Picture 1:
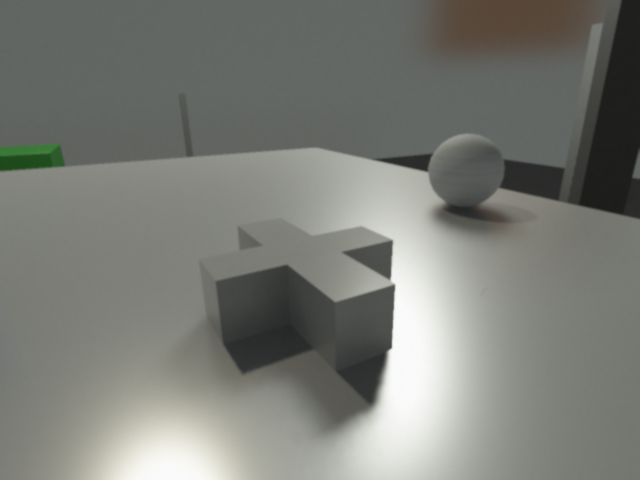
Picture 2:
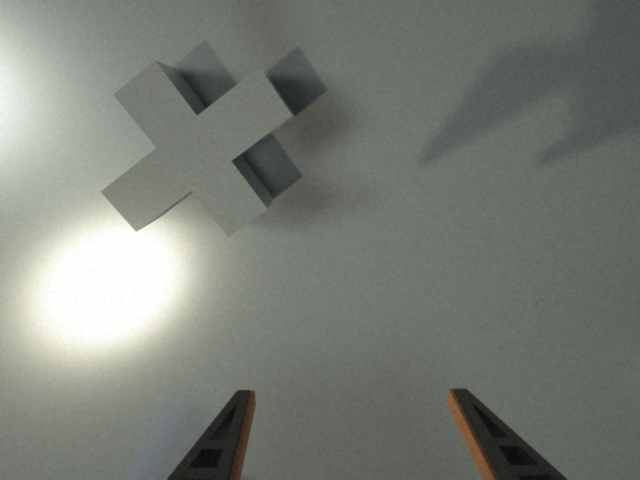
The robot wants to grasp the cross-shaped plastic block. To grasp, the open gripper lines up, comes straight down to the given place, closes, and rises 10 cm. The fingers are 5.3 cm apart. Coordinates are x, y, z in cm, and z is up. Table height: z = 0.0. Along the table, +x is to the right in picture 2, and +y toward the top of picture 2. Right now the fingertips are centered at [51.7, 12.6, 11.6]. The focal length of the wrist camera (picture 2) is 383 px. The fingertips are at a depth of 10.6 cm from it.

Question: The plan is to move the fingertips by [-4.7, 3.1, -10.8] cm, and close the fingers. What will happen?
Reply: A finger hits the cross-shaped plastic block on the way in.

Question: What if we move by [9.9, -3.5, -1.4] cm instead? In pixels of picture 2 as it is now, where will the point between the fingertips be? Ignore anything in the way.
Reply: [636, 451]

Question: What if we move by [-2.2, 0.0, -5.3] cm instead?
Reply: [286, 308]

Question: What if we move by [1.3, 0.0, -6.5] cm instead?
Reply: [366, 295]

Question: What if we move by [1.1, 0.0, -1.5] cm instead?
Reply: [382, 363]
